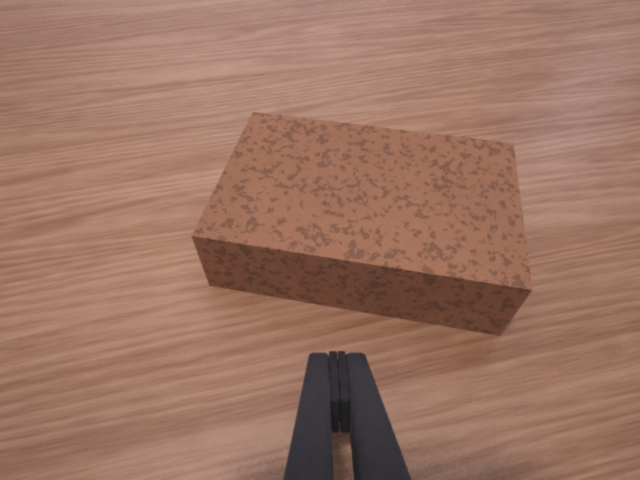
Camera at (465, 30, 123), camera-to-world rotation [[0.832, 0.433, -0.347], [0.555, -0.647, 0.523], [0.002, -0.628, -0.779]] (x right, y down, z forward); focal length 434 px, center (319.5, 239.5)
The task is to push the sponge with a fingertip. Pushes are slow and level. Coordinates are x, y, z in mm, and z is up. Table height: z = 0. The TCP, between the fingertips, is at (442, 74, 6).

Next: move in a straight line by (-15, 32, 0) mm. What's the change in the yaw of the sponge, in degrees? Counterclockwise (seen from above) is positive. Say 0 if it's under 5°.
0

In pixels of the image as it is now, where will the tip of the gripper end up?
(351, 263)

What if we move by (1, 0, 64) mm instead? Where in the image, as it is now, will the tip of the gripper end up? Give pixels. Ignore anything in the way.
(355, 212)
